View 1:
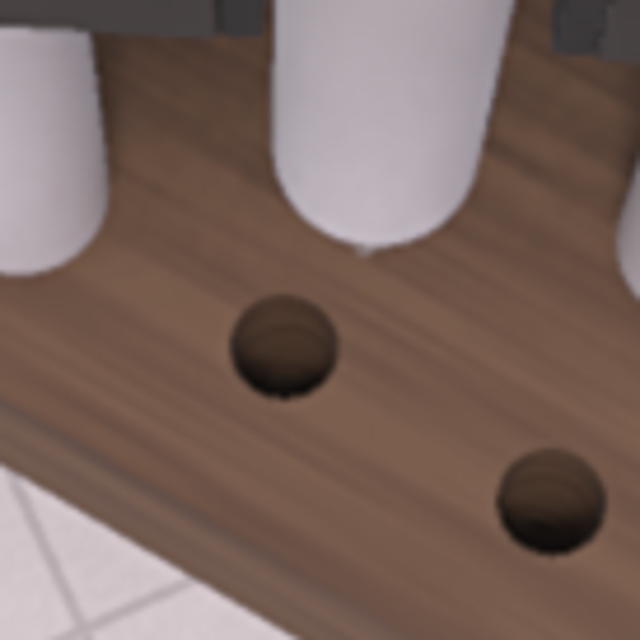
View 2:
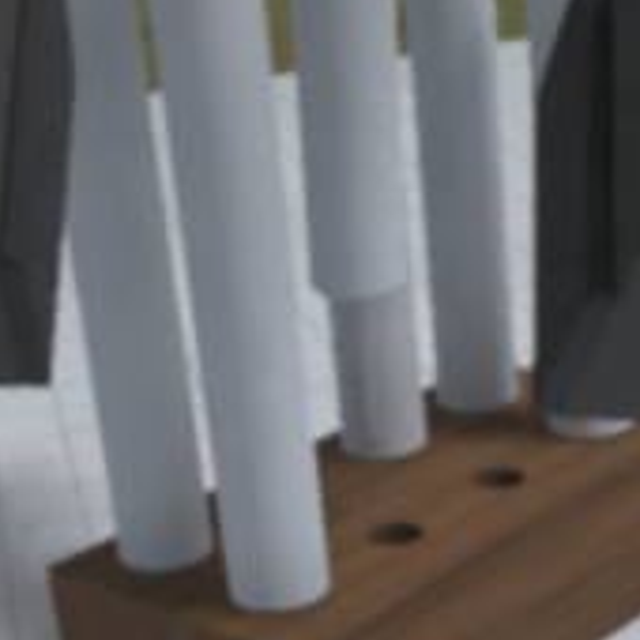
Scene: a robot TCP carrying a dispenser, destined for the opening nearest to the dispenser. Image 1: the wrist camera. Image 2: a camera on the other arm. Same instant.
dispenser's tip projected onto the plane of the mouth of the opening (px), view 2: [374, 517]
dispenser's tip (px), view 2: [367, 443]
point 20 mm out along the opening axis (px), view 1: [287, 250]
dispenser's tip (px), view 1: [364, 245]
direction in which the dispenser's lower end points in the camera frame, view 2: [0.06, 0.89, 0.44]
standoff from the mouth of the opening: 10 mm
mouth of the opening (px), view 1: [284, 347]
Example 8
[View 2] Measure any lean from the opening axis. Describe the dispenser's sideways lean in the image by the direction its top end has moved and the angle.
Right, 2°
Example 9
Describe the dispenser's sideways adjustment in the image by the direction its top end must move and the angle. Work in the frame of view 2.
Left, 2°
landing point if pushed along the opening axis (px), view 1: [359, 293]
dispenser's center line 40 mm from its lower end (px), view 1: [390, 25]
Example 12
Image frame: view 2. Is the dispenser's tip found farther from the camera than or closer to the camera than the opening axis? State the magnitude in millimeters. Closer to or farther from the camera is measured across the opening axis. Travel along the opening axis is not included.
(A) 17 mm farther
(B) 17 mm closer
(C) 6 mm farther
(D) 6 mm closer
C
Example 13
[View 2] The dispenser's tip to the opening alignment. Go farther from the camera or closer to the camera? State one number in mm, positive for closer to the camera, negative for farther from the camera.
+6
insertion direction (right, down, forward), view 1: [-0.06, 0.27, 0.96]
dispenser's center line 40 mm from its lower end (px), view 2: [348, 109]
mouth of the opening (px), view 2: [395, 534]
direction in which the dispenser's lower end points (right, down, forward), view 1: [-0.06, 0.23, 0.97]
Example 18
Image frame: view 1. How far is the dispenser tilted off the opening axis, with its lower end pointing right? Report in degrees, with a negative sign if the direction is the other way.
0
